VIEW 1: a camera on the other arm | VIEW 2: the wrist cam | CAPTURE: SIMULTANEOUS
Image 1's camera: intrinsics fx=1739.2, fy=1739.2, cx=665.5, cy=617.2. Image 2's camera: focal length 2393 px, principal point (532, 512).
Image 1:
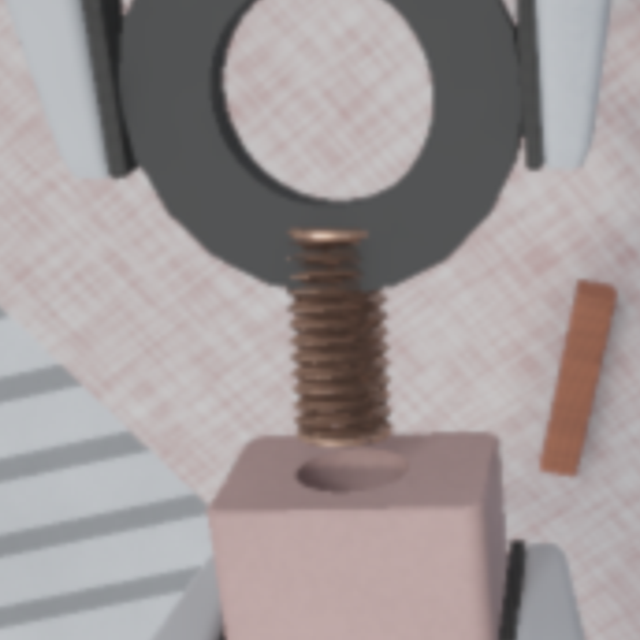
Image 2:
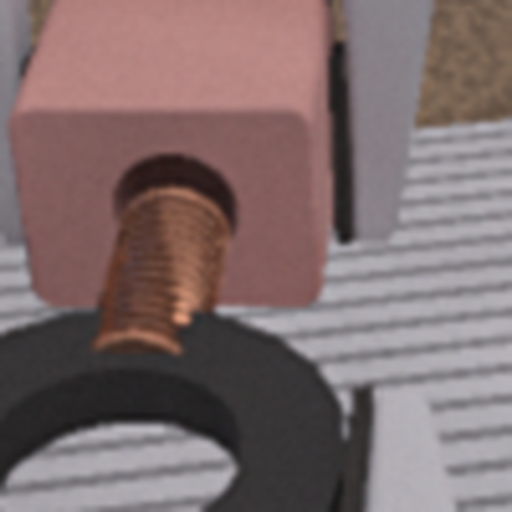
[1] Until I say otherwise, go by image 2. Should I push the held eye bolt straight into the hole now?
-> Not yet. Tilt the held eye bolt's back end 7° toward the camera, pivoting on its tip. Then push it straight in.
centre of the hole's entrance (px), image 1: (352, 470)
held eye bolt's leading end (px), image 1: (344, 435)
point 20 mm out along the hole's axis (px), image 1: (325, 224)
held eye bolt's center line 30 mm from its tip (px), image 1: (324, 40)
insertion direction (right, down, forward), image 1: [0.02, 0.89, 0.46]
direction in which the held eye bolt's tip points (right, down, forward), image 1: [-0.02, 0.94, 0.35]
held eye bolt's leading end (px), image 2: (175, 230)
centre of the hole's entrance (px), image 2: (175, 210)
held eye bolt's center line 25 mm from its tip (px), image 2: (119, 465)
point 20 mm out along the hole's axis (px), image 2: (139, 360)
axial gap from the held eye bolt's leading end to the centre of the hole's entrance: 3 mm
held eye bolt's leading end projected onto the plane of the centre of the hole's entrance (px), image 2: (180, 210)
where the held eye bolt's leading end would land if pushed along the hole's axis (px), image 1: (348, 470)
